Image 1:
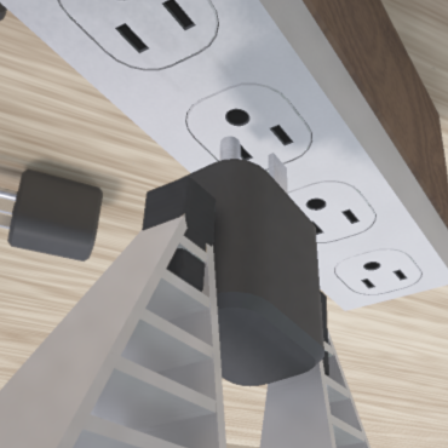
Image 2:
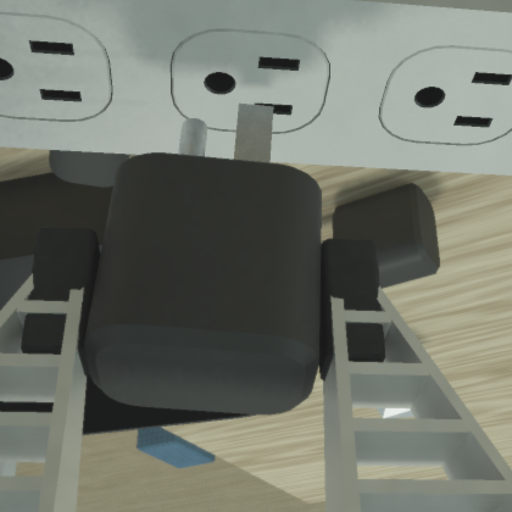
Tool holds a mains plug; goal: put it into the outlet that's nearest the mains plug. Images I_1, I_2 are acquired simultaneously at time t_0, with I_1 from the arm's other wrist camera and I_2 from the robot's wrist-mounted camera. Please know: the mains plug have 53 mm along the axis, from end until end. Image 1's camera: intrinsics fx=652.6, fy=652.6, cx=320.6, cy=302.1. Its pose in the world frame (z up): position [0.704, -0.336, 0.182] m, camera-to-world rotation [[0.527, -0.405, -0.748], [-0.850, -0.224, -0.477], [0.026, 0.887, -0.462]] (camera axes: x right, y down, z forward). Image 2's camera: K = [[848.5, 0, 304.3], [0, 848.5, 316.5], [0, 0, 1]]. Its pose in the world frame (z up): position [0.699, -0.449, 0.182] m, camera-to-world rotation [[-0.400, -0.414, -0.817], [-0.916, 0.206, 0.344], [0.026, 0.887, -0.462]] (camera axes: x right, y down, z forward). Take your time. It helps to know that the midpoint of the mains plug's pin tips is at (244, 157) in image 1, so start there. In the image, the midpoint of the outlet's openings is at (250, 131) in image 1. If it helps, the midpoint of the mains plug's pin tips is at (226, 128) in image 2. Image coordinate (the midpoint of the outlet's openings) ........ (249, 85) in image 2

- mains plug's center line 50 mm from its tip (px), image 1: (243, 336)
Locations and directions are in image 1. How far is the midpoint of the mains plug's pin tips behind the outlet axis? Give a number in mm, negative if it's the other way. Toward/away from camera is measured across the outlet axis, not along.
-4.5
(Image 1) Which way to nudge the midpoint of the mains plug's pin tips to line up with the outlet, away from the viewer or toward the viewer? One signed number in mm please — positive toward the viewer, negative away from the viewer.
-4.5
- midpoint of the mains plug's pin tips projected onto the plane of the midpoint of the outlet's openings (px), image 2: (227, 78)
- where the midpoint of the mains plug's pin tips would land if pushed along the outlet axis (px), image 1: (245, 119)
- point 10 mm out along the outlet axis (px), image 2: (249, 125)
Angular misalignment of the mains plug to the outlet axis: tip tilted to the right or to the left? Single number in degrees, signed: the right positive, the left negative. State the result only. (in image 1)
-1
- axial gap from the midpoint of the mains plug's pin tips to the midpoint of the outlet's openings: 12.3 mm
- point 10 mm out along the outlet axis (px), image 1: (249, 162)
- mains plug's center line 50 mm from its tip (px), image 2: (203, 362)
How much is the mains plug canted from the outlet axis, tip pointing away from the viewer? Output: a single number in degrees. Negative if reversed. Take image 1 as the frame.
5
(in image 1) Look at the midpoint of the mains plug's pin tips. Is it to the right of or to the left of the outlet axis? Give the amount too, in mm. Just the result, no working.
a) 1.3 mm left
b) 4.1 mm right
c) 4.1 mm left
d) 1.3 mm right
a
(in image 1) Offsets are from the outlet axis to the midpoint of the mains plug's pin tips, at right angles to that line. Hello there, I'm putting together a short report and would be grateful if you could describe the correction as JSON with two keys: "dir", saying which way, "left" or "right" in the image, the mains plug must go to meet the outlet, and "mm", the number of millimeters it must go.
{"dir": "right", "mm": 1.3}
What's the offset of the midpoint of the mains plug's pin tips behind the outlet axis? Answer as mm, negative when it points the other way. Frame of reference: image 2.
-1.7
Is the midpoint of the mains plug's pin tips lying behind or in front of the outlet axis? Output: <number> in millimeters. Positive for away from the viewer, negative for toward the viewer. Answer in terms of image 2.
-1.7
